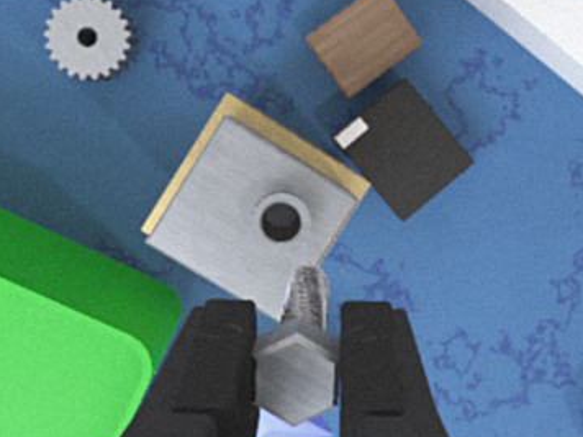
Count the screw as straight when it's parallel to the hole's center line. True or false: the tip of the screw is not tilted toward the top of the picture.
False
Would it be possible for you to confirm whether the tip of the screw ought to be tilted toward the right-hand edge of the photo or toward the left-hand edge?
It ought to be tilted toward the left-hand edge.
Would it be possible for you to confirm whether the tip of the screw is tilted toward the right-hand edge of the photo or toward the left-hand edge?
It is tilted toward the right-hand edge.
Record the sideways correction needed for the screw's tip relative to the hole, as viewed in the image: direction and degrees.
Left, 4°
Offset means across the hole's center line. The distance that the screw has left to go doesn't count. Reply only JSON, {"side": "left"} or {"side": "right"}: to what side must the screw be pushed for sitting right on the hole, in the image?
{"side": "left"}
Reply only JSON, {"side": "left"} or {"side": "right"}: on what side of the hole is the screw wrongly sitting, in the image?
{"side": "right"}
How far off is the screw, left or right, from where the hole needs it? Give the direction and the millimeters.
5.5 mm right
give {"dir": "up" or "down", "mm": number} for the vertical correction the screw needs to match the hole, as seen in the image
{"dir": "up", "mm": 8.2}
